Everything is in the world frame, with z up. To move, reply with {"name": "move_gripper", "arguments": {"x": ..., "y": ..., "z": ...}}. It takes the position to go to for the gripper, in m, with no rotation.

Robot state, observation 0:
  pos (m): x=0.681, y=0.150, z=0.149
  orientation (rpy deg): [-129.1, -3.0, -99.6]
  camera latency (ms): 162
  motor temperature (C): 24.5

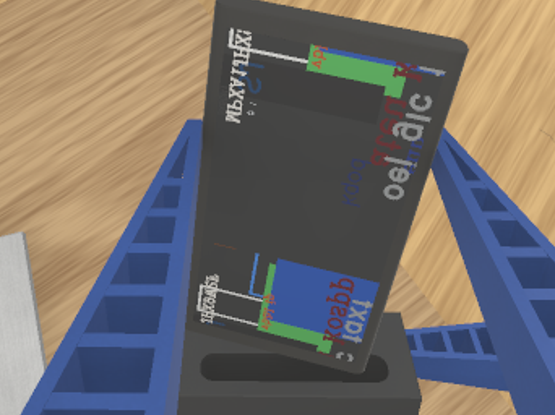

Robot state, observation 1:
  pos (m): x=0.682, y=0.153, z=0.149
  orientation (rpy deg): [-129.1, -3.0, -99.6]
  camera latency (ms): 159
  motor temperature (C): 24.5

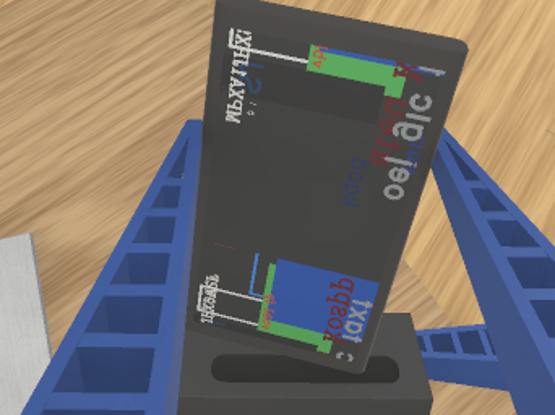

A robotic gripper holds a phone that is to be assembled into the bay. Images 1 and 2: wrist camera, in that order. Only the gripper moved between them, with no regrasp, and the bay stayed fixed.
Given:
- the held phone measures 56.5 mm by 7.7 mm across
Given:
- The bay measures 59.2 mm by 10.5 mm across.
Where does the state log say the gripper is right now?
x=0.682, y=0.153, z=0.149
